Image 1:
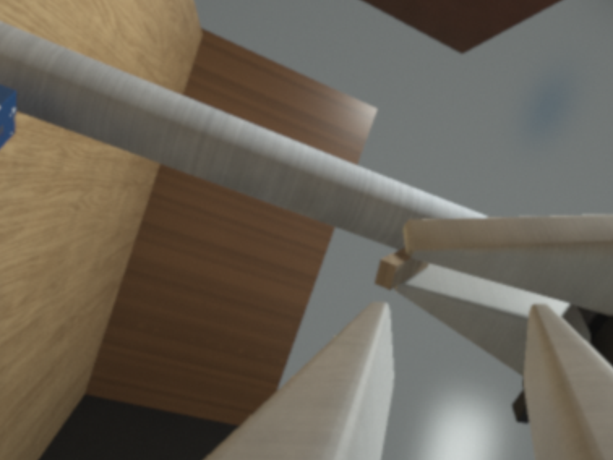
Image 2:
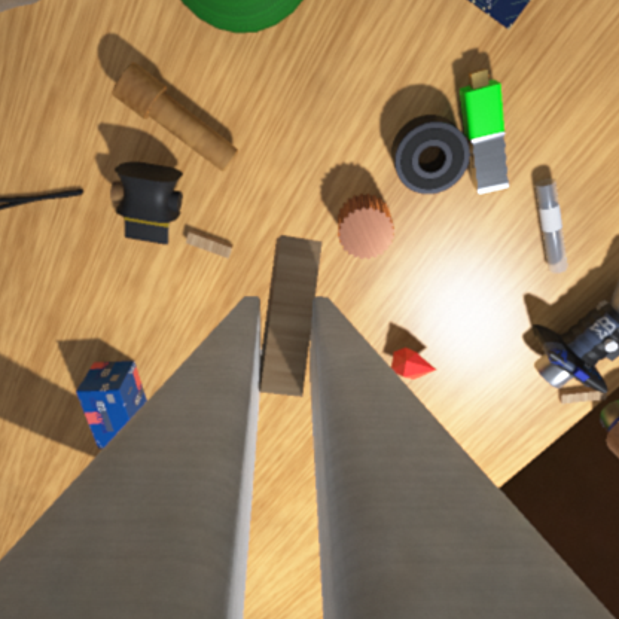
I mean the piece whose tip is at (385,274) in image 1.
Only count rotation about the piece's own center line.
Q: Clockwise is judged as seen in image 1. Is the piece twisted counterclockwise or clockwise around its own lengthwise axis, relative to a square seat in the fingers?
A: Counterclockwise
